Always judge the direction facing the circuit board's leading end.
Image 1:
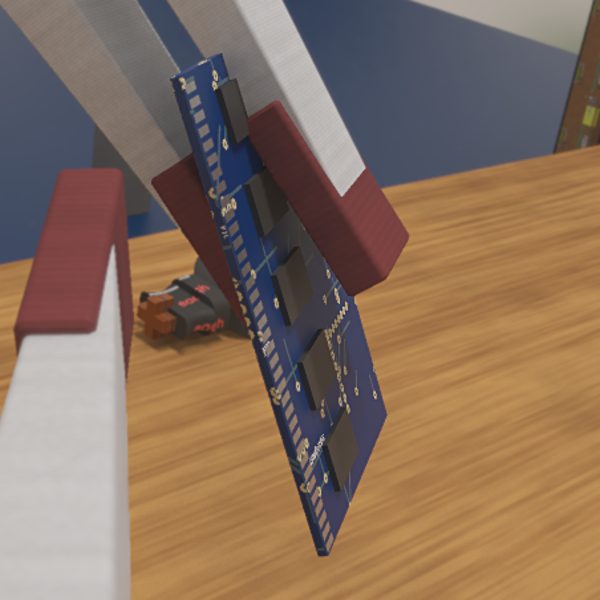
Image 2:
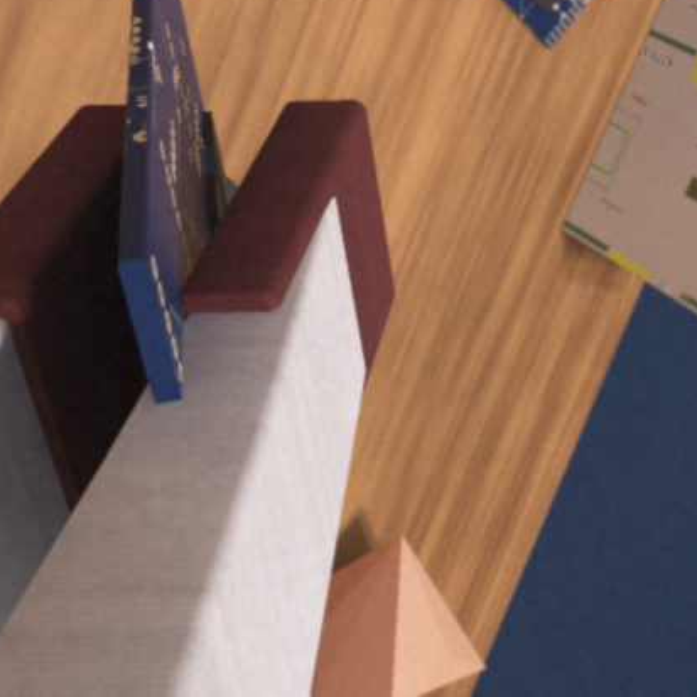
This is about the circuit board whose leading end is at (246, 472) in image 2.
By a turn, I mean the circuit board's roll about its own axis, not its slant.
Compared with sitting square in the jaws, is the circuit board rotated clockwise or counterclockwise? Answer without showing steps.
Clockwise

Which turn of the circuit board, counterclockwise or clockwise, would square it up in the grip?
Counterclockwise

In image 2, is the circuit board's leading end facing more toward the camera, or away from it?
Away
